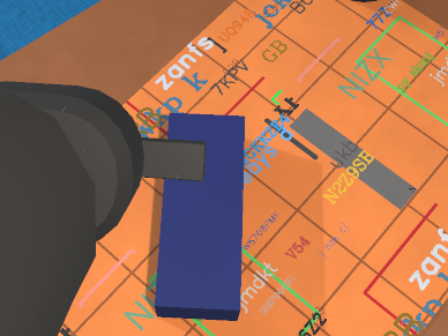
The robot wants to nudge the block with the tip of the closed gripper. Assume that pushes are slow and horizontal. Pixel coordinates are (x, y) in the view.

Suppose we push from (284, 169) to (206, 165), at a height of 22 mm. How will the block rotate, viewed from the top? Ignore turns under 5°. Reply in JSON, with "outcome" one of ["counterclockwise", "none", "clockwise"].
{"outcome": "counterclockwise"}
